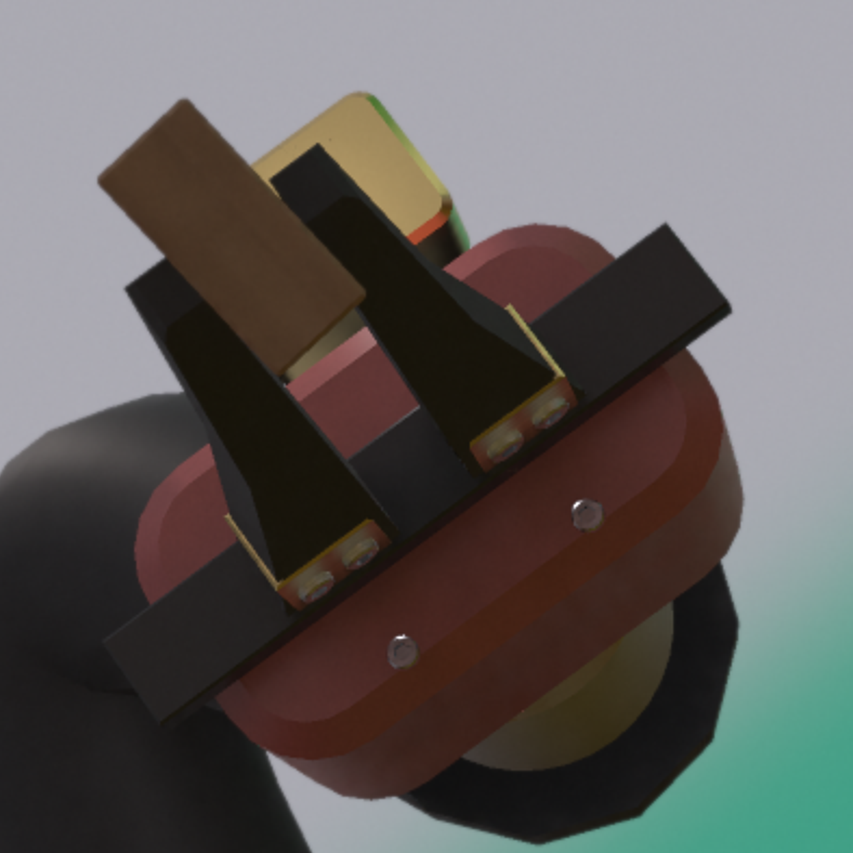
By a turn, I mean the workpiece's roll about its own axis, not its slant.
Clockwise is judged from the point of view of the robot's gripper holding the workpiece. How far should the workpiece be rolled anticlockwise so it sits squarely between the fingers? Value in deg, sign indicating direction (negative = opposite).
6

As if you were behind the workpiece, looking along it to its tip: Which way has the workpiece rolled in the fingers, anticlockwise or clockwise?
clockwise

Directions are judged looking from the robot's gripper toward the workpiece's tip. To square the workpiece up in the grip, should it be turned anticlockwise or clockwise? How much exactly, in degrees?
6 degrees anticlockwise
